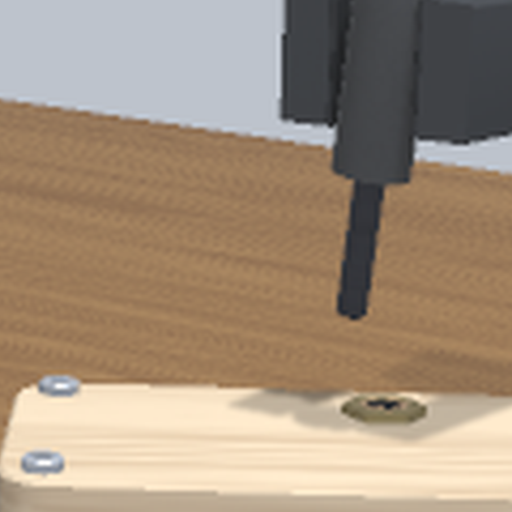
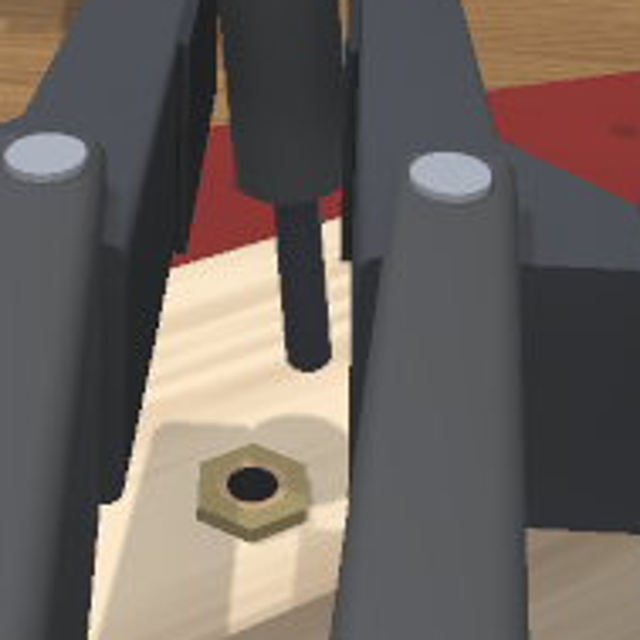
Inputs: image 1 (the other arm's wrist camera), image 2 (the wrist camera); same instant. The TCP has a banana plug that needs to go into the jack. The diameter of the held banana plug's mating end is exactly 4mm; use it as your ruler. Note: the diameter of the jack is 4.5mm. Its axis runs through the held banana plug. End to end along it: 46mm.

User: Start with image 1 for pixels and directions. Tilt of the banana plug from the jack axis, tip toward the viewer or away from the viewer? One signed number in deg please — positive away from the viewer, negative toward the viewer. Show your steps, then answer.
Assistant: If it were straight, the banana plug would be seen about 77° from end-on
It's seen about 74° from end-on
Its rear end leans 77 - 74 = 3° toward the viewer, so its tip points away from the viewer
So: 3
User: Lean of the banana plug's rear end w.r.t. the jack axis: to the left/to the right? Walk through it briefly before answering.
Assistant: Tip at (350, 315)
30 mm back along its center line: (384, 76)
If it were straight, that would be at (361, 72)
The difference has a component of 23.1 px to the right
At about 8.24 px/mm, that's 23.1 / 8.24 = 2.8 mm
Its rear end leans asin(2.8 / 30) = 5° that way, so its tip points to the left
So: right
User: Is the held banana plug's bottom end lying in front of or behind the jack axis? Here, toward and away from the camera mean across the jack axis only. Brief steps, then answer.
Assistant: Image 1: tip at (350, 315), jack at (384, 404)
Image 2: tip at (309, 362), jack at (252, 484)
Let g be the gap along the axis, d the offset away from image 1's camera, and s the offset to the right in image 1
s ≈ -4.8 mm
In image 1 it looks 10.8 mm out along the axis: 0.97 g + 0.25 d = 10.8
In image 2 it looks 9.5 mm out along the axis: 0.78 g - 0.56 d - 0.28 s = 9.5
Solving: g = 11.0 mm, d = 0.7 mm
So: behind
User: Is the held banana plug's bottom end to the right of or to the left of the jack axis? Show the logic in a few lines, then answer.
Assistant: Tip at (350, 315), jack at (384, 404)
Gap along the axis ≈ 11.0 mm
Pushed straight in, it lands at (347, 401)
Its miss has a component of 37.8 px to the left
Scale that way ≈ 7.87 px/mm
Offset = 37.8 / 7.87 = 4.8 mm
So: left
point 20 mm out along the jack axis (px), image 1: (392, 247)
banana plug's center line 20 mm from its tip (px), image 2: (291, 150)
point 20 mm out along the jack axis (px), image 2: (258, 277)
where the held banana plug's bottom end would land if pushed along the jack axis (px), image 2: (305, 474)
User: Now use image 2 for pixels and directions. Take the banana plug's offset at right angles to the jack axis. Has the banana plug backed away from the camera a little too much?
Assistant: Yes
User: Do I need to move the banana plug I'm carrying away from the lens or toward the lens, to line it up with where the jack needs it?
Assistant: I need to move it toward the lens.
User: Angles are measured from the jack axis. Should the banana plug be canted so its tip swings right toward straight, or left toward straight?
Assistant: Left
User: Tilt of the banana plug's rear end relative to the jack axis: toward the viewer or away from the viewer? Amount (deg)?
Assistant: 0°
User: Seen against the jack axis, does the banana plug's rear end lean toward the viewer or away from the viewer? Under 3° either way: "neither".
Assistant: neither
